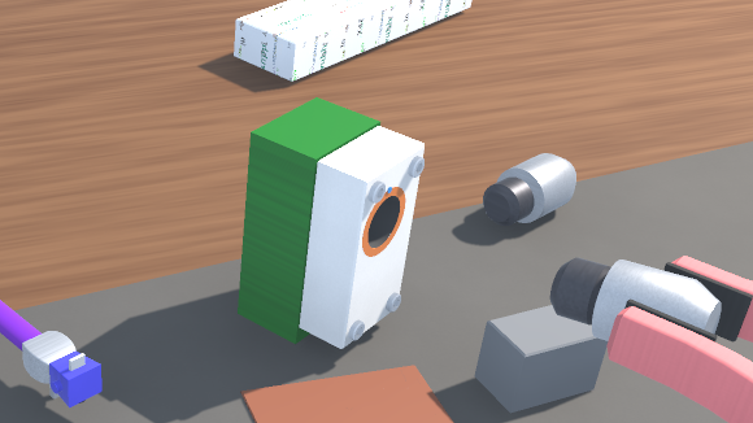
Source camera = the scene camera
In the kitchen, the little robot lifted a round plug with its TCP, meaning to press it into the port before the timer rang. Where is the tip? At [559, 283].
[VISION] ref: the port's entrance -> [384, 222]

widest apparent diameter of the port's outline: 57 px
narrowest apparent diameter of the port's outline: 24 px
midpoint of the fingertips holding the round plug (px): [640, 303]
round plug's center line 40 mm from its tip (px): [708, 327]
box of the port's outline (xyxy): [367, 195, 399, 248]
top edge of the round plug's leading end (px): [566, 263]
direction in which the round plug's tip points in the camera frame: [-0.76, -0.29, 0.57]
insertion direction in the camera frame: [-0.73, -0.41, 0.54]
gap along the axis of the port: 58.8 mm
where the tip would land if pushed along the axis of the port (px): [381, 207]
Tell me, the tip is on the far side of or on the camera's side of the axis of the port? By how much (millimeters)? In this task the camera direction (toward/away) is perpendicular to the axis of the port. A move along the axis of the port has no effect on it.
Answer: camera's side, 5.8 mm
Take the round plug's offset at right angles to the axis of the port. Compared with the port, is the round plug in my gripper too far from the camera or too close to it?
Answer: It's too close to the camera.
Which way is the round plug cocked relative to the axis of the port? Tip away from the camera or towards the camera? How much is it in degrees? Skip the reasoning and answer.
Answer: away, 1 degree
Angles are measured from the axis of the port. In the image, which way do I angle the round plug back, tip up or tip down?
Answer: Tip up
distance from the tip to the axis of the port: 6.9 mm
